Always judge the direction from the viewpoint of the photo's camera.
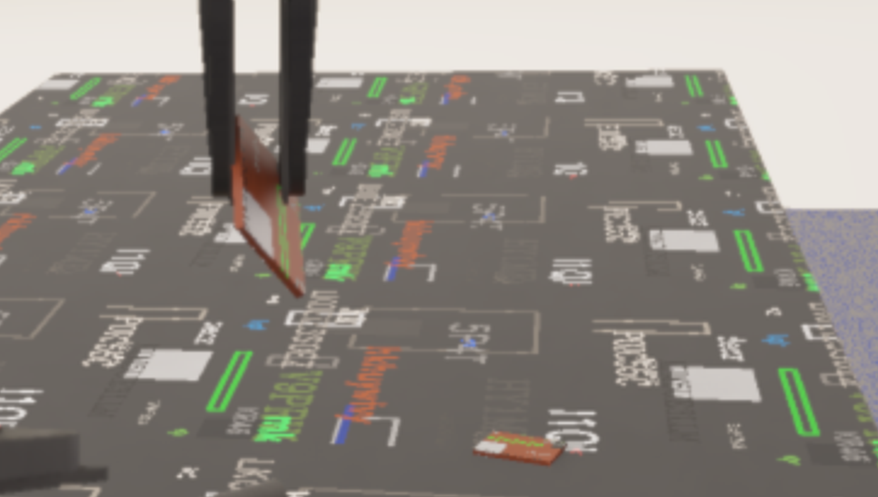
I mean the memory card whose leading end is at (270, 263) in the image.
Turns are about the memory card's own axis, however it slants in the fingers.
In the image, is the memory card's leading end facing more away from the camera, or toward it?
toward

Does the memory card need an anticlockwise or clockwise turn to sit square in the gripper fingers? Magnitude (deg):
clockwise, 32 deg
